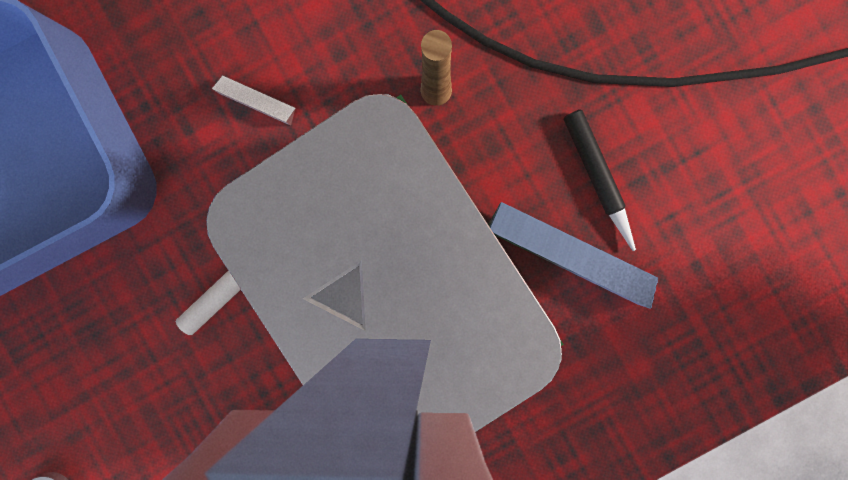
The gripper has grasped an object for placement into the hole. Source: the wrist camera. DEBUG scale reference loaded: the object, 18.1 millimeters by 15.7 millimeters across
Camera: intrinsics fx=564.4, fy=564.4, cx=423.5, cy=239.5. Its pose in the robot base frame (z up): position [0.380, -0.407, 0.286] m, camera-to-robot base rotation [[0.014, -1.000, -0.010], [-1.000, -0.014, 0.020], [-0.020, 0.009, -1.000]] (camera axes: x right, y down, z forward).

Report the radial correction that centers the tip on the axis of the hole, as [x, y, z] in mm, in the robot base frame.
[10.8, 18.6, 0.0]
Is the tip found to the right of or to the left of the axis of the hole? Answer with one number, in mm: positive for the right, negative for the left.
18.5
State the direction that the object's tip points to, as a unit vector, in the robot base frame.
[-0.04, -0.02, -1.00]
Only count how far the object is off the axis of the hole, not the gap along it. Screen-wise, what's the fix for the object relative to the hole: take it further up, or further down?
Take it further up on the screen.
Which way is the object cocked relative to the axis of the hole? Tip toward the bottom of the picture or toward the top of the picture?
Down
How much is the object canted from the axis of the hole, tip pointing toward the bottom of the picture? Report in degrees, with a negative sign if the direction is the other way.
2
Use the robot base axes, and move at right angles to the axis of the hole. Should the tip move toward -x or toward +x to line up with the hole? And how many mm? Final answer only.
10.8 mm +x
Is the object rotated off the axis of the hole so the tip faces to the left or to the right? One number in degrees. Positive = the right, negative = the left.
1
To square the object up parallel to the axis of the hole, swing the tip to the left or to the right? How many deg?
1° left
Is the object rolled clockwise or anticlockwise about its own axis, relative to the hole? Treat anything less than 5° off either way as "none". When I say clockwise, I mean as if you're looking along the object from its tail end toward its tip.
Clockwise
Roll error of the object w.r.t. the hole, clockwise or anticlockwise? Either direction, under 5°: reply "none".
Clockwise
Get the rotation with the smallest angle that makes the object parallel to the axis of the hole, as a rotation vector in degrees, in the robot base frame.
[1, -2, 0]
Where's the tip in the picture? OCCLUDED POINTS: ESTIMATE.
(393, 360)
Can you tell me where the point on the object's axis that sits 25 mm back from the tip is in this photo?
(380, 384)
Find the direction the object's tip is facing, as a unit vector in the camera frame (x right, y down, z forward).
[0.04, 0.03, 1.00]
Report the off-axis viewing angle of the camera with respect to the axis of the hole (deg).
11
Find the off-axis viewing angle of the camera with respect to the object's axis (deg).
12
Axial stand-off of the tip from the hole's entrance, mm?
Unclear when looking along the axis: probably 37 to 56 mm. A look from the side would help.
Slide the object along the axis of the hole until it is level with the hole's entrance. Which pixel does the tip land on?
(402, 332)
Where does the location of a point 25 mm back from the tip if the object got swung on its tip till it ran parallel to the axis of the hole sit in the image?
(383, 389)
